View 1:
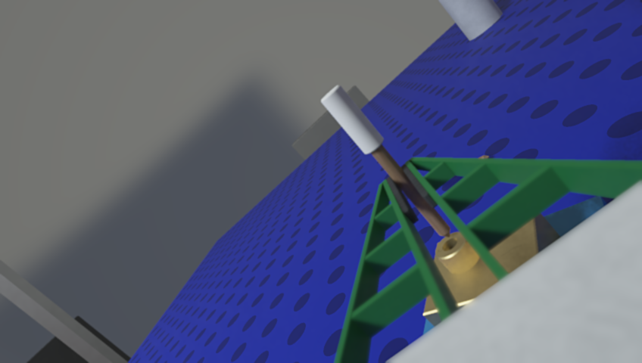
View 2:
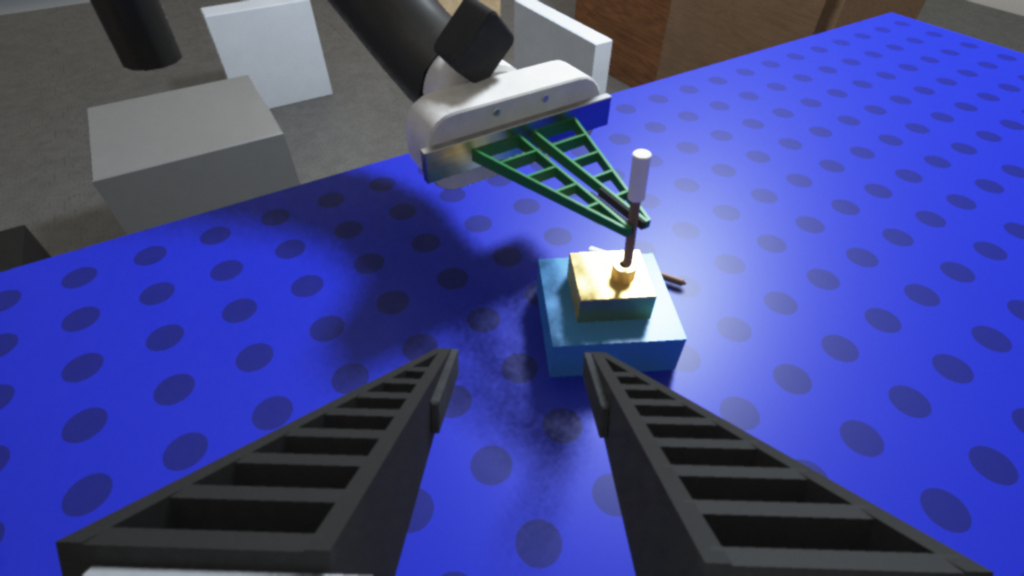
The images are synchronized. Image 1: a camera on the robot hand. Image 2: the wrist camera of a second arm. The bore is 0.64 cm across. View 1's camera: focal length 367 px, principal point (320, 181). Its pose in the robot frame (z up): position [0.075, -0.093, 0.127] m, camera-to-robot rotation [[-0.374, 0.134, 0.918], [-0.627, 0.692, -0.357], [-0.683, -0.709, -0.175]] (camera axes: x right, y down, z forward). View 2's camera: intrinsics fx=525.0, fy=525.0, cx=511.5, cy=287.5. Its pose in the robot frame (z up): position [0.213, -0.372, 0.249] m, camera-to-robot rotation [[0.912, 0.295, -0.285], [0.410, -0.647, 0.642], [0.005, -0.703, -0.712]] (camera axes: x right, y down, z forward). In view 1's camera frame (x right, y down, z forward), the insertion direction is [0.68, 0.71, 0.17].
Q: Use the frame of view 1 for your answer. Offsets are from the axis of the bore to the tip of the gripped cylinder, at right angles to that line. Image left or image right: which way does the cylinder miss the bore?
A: Image right
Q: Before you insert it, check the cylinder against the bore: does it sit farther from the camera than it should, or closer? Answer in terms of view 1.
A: Farther
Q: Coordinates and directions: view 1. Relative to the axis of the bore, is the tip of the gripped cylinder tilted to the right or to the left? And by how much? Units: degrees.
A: 2° left
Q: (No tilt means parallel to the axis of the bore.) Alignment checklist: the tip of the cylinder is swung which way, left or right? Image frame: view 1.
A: left
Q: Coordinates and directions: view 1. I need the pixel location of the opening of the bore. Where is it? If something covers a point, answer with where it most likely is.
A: (449, 244)
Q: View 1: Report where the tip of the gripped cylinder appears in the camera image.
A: (448, 236)
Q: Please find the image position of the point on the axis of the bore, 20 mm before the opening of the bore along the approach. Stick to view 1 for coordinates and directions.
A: (414, 206)
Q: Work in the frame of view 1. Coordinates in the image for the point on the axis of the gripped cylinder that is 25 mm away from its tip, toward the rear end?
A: (408, 188)
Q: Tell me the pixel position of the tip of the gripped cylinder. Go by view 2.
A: (626, 267)
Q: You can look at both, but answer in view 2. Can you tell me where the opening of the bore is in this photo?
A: (625, 264)
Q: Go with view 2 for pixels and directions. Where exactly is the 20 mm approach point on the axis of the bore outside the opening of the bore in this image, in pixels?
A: (631, 236)
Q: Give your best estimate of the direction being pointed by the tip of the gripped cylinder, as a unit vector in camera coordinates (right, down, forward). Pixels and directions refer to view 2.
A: [0.06, 0.71, 0.70]
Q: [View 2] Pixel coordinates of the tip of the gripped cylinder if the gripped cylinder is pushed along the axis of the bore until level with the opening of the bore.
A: (626, 268)
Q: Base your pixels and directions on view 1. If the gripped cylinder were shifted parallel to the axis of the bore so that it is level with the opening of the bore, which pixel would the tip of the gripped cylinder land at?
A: (450, 238)
